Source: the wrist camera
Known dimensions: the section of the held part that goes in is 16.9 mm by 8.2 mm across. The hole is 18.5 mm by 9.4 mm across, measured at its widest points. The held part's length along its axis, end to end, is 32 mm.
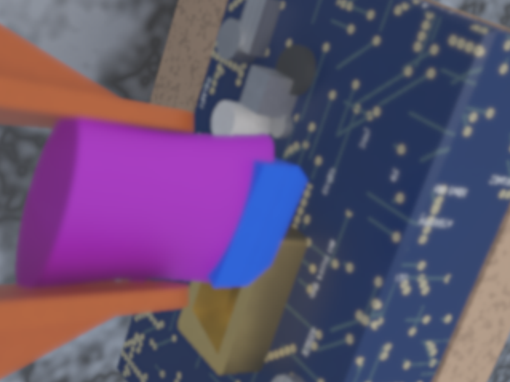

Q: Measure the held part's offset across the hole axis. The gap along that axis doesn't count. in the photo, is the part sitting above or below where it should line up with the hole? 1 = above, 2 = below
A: 1

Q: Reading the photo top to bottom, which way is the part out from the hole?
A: Toward the top

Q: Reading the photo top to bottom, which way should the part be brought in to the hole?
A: Toward the bottom

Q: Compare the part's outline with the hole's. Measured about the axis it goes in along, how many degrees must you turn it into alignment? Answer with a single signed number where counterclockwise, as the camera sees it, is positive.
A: +5 degrees

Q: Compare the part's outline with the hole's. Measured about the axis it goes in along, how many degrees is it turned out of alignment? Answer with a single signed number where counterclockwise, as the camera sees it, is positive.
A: -5 degrees

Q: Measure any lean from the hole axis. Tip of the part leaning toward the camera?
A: No

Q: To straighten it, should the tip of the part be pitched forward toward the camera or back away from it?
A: The tip should be pitched forward toward the camera.

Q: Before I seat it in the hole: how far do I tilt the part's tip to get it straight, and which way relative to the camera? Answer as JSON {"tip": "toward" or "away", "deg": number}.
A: {"tip": "toward", "deg": 5}

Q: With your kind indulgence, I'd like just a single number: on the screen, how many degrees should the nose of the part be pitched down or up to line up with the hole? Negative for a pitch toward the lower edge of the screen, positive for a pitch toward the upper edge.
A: -2°

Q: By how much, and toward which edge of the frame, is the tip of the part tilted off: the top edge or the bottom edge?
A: 2° toward the top edge

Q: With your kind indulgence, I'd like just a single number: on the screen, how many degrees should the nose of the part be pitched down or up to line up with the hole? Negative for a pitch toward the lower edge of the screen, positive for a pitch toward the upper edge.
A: -2°

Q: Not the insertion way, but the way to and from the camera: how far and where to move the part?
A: 19 mm farther from the camera

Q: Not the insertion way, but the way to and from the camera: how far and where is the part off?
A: 19 mm too close to the camera
